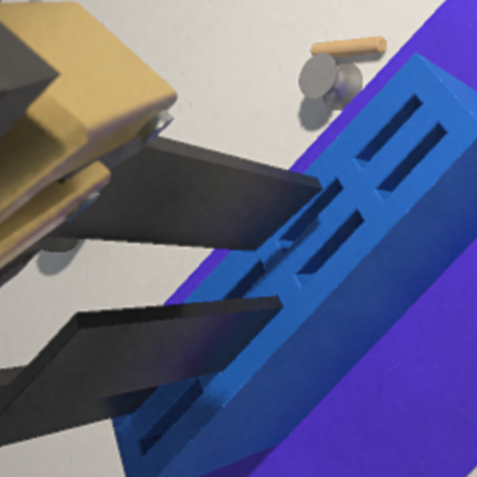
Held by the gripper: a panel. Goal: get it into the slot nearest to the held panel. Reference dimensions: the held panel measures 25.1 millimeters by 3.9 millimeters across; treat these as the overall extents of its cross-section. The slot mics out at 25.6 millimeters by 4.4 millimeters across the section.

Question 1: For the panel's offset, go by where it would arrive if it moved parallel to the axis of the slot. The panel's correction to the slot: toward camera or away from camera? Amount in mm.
Away from camera, 3.4 mm.
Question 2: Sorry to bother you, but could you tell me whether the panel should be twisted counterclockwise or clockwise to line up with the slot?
Counterclockwise
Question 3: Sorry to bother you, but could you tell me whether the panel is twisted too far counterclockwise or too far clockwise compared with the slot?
Clockwise
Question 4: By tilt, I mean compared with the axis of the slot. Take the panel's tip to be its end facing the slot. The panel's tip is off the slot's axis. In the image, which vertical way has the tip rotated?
Down
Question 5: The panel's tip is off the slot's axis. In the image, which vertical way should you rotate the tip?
Up
